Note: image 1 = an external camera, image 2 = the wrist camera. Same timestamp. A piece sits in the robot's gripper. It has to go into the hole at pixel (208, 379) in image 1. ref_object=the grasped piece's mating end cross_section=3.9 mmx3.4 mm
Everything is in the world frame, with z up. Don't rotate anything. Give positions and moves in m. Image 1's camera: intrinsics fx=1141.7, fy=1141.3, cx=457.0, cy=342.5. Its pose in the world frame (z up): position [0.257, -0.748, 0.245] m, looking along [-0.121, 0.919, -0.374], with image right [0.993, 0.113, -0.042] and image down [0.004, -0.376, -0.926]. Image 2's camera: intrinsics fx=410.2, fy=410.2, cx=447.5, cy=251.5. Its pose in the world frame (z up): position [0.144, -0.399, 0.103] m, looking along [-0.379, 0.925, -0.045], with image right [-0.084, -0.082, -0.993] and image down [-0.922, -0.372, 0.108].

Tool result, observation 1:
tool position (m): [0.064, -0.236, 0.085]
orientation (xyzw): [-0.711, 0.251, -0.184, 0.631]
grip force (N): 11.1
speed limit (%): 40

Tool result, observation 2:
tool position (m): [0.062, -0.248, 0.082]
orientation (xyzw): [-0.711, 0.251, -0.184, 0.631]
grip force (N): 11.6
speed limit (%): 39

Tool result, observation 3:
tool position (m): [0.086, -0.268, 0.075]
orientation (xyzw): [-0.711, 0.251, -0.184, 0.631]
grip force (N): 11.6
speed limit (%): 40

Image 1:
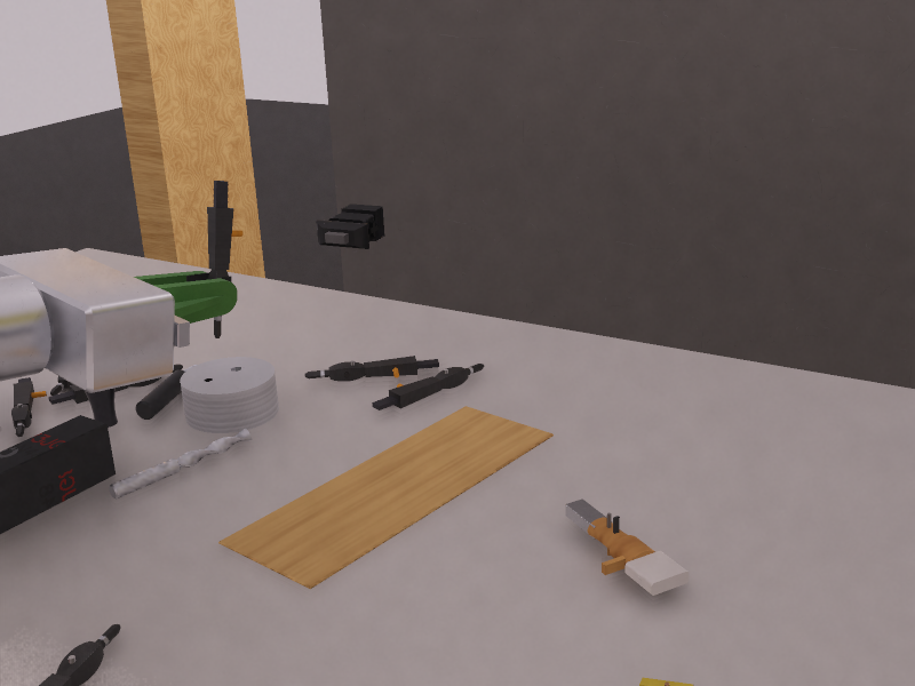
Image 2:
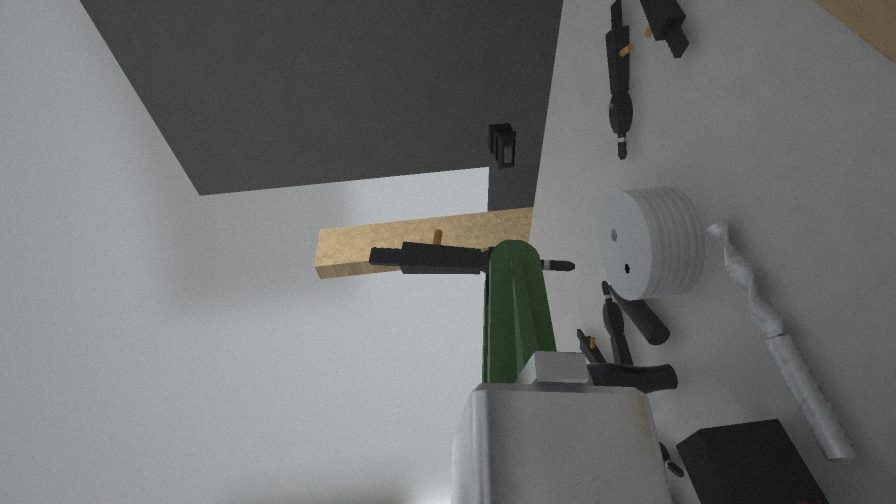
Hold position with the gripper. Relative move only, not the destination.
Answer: [0.000, 0.000, 0.000]
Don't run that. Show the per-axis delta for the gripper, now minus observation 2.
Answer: [0.024, -0.020, -0.007]
